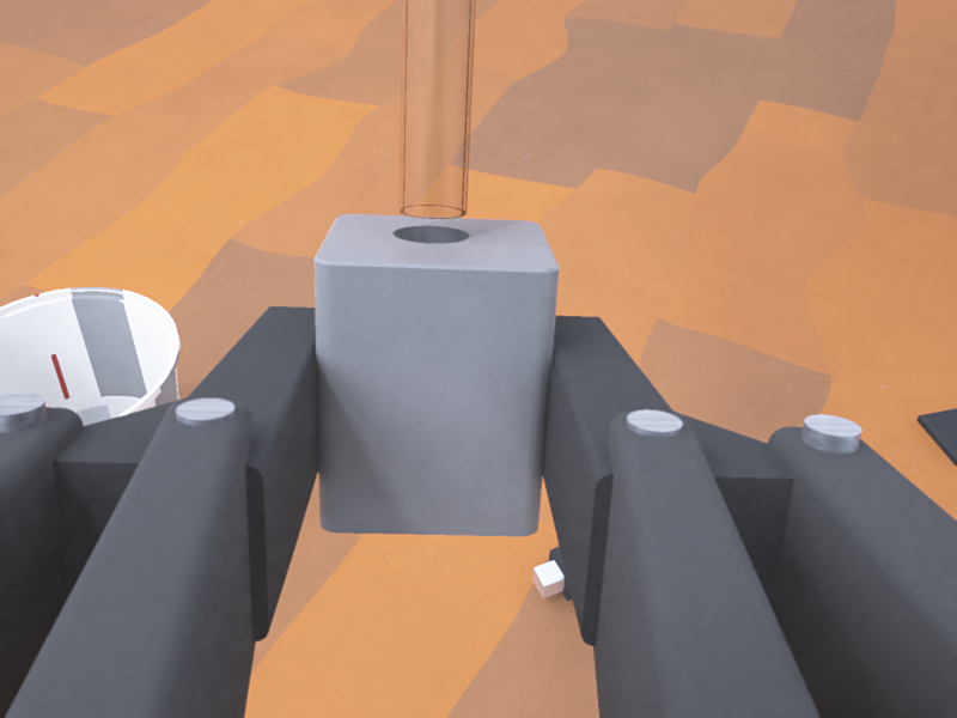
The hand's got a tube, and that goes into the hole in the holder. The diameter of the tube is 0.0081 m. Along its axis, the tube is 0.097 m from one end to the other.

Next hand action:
It's lined up and straight, so slide it straight in.

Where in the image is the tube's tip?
(432, 211)

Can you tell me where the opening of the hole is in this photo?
(431, 234)

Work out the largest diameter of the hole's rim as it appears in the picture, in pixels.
76 px

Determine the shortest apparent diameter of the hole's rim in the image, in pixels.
18 px

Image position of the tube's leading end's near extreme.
(432, 218)

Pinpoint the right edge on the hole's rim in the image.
(469, 235)

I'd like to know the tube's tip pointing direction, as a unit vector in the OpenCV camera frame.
[-0.05, 0.93, 0.35]

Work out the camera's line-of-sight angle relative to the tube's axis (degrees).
78.3°

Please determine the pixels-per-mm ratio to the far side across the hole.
1.9

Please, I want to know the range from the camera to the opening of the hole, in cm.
10.8 cm

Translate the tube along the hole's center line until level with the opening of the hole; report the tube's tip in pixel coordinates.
(432, 235)

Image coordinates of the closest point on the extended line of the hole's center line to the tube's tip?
(432, 210)
